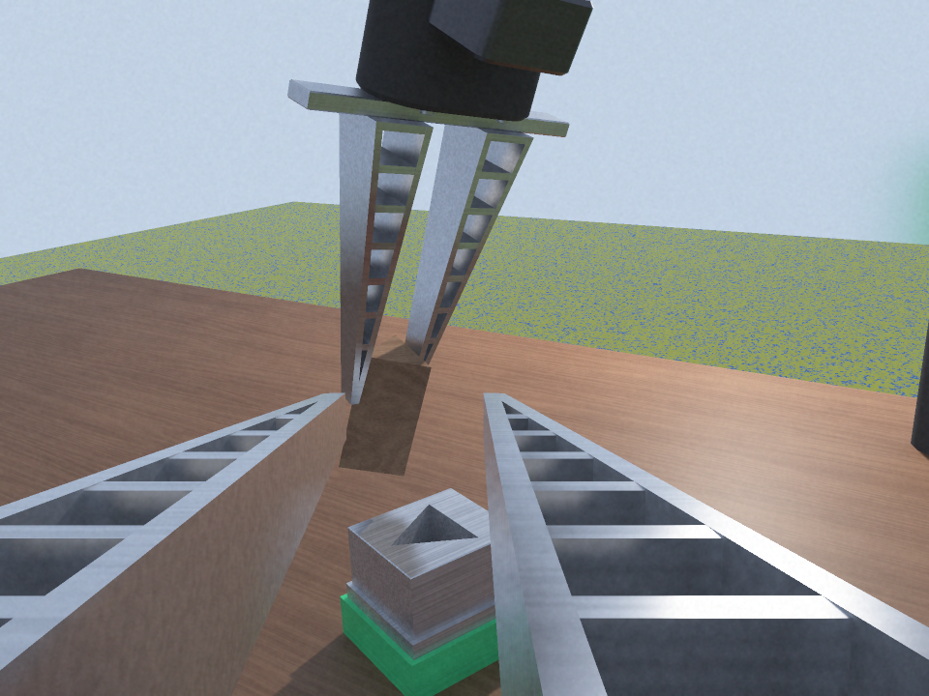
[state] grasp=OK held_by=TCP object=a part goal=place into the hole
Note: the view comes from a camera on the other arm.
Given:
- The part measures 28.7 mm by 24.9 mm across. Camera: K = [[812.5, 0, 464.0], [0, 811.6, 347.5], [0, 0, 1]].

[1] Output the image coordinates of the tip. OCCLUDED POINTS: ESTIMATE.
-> (371, 460)

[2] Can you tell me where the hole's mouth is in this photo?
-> (432, 528)

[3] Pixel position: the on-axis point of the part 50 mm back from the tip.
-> (394, 363)

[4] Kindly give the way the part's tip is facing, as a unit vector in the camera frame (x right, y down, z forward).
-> [-0.24, 0.88, 0.42]

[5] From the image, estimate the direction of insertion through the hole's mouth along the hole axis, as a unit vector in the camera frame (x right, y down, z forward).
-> [0.03, 0.95, 0.31]

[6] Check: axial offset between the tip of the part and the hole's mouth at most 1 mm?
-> no

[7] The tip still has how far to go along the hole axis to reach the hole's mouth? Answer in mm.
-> 16.1 mm

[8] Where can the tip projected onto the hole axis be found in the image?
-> (431, 493)

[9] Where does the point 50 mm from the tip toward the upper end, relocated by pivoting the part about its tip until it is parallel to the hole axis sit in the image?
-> (363, 354)

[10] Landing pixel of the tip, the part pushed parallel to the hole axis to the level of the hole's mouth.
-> (373, 493)

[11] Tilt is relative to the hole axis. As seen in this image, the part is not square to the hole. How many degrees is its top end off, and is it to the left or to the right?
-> 14.6 degrees, to the right

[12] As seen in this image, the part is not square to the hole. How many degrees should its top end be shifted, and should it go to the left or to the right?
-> 14.6 degrees, to the left

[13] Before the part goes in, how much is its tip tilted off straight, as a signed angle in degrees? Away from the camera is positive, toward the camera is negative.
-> +9.0°

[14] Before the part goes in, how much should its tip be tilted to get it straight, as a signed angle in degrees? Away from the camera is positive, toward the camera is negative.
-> -9.0°

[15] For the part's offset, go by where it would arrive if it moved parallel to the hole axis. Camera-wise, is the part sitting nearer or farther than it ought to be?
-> farther

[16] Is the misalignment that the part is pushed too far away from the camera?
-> Yes

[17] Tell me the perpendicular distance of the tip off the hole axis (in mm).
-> 42.3 mm

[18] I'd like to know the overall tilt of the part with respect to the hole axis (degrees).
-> 17.1°
